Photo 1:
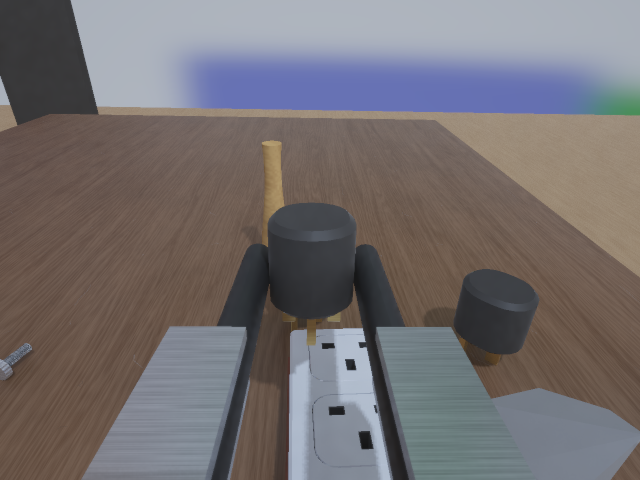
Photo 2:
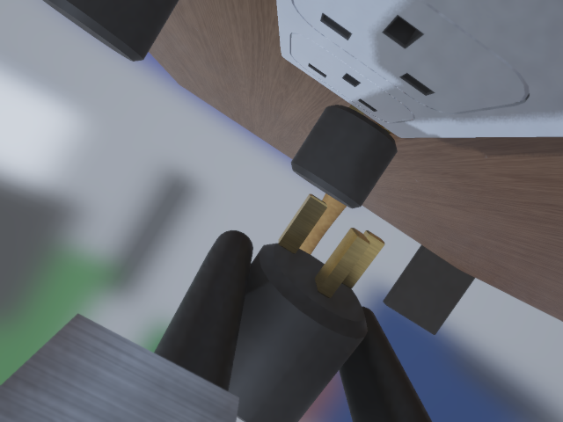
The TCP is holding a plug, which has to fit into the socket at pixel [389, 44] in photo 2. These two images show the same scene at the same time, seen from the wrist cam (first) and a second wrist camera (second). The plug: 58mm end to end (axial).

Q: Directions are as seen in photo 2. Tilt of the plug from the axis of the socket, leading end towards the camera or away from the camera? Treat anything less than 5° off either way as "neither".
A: neither

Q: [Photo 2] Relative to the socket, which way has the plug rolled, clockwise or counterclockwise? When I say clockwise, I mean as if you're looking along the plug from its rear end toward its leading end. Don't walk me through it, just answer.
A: Clockwise

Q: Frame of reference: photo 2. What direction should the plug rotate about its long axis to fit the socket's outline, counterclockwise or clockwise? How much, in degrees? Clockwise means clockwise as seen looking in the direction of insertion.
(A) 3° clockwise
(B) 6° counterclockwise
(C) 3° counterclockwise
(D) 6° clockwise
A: C

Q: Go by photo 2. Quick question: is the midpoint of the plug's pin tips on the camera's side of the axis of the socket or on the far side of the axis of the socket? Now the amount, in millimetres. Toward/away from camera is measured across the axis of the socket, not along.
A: Far side, 28 mm

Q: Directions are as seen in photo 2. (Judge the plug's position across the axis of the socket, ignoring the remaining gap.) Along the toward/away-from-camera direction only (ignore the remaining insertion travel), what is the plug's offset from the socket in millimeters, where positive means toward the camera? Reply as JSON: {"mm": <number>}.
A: {"mm": -28}

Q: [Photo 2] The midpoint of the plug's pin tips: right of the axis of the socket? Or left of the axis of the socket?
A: Right

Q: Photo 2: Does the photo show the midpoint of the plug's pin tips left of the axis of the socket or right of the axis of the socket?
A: Right
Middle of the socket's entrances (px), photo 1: (362, 425)
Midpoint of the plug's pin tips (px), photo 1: (311, 331)
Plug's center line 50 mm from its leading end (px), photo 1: (312, 232)
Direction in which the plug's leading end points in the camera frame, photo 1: [-0.01, 0.93, 0.38]
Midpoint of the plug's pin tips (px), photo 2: (354, 226)
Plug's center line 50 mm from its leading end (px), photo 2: (261, 355)
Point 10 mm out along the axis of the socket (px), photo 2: (358, 90)
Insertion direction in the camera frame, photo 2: [0.54, -0.82, -0.18]
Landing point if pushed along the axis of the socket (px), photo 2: (432, 117)
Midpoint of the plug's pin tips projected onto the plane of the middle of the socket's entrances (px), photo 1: (310, 389)
